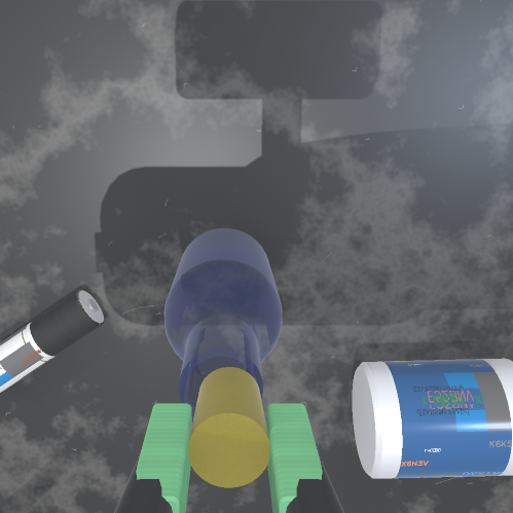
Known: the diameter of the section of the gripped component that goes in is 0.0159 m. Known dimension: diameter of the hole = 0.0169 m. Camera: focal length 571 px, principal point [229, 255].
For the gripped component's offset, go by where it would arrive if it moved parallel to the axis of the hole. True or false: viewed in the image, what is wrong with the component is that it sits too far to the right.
True
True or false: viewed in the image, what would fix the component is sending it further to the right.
False
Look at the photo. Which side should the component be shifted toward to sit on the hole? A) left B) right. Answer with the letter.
A
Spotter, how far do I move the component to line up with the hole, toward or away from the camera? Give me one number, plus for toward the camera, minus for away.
+1.2 mm
